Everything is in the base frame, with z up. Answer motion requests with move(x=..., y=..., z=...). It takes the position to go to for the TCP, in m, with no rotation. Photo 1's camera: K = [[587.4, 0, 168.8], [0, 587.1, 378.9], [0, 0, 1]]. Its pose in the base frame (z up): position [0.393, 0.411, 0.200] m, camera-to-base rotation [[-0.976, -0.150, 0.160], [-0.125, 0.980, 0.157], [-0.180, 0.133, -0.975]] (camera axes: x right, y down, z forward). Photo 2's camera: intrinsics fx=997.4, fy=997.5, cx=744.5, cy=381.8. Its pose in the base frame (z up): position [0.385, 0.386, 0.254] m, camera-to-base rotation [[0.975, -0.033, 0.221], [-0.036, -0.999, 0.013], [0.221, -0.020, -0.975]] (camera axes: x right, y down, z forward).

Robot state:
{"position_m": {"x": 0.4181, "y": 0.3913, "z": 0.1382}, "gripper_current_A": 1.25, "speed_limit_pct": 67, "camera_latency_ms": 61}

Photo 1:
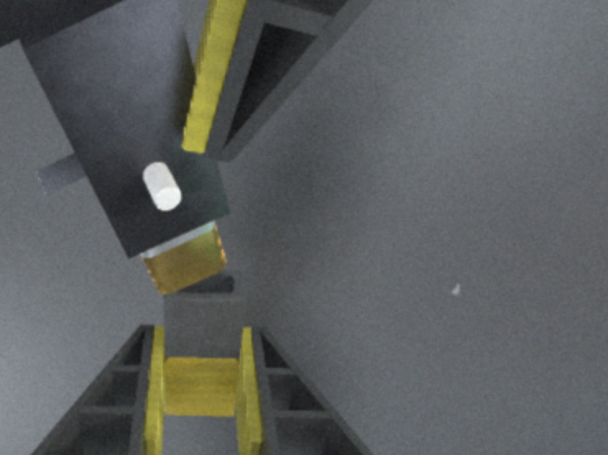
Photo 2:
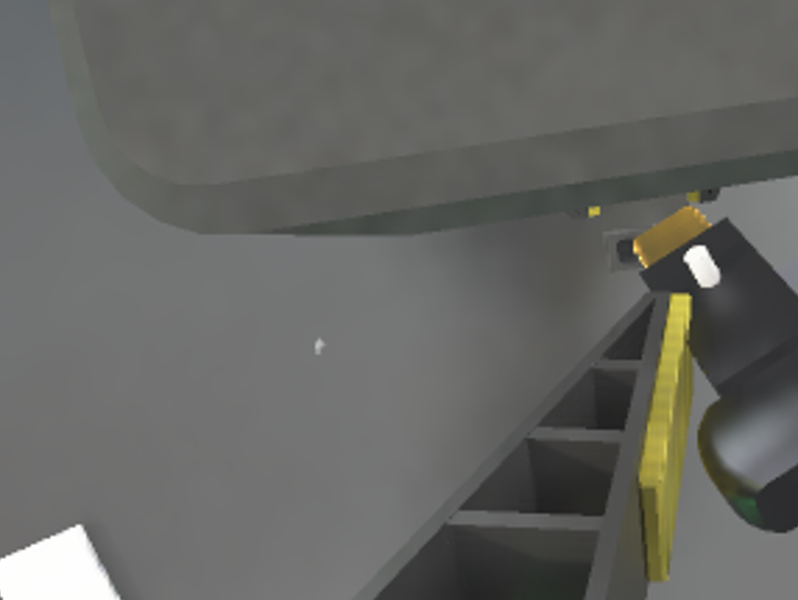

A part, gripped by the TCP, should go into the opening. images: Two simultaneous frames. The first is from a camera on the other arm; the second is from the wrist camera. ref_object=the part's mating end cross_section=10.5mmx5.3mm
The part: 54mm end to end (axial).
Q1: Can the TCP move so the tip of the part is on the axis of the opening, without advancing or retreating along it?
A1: move(x=0.4183, y=0.3817, z=0.1254)

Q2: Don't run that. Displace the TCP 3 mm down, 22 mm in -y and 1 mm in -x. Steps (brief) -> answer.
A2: Now at {"x": 0.4181, "y": 0.3913, "z": 0.1382}
Move by {"x": -0.0010, "y": -0.0220, "z": -0.0030}
x: 0.4181 - 0.0010 = 0.4171
y: 0.3913 - 0.0220 = 0.3693
z: 0.1382 - 0.0030 = 0.1352
=> move(x=0.4171, y=0.3693, z=0.1352)
